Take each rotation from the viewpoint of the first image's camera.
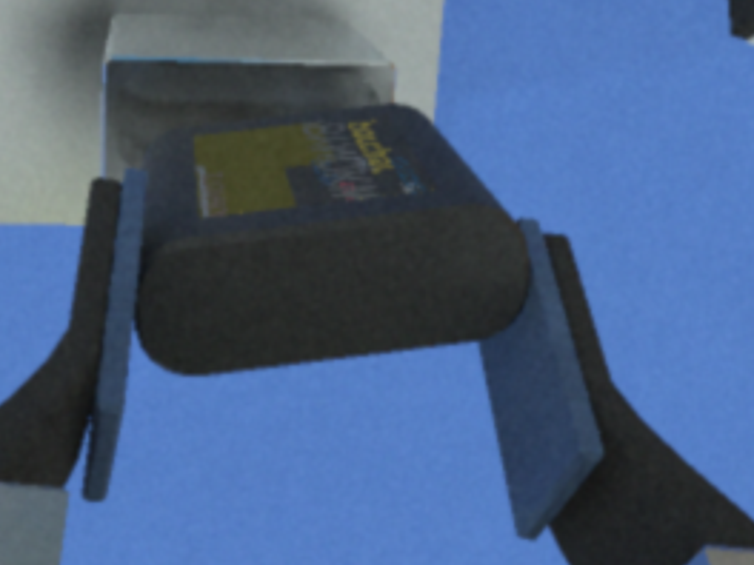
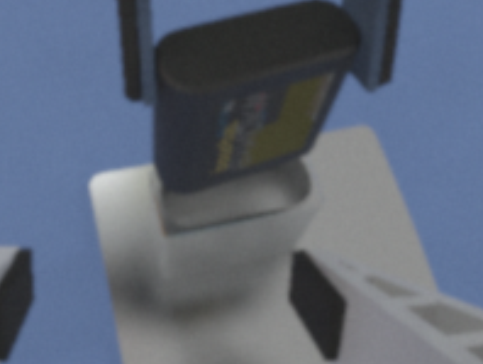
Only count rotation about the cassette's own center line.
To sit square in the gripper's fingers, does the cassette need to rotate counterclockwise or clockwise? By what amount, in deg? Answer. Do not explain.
15° clockwise
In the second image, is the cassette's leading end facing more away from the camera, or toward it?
away
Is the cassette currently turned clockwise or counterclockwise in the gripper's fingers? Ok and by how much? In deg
15° counterclockwise
